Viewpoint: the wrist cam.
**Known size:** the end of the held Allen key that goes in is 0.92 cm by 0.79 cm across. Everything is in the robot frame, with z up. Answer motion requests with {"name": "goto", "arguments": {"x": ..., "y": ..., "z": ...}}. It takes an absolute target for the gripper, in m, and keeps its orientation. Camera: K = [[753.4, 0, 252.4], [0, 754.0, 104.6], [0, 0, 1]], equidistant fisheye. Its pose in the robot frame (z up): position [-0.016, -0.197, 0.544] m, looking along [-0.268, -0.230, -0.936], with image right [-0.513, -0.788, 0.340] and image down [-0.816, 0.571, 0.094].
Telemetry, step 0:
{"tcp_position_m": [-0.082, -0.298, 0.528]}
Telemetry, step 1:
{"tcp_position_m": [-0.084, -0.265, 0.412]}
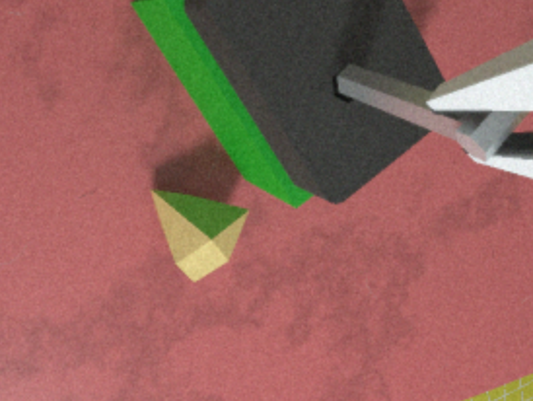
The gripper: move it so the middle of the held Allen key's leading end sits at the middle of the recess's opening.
{"name": "goto", "arguments": {"x": -0.086, "y": -0.265, "z": 0.410}}
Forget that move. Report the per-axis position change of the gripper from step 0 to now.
[-0.002, 0.033, -0.116]
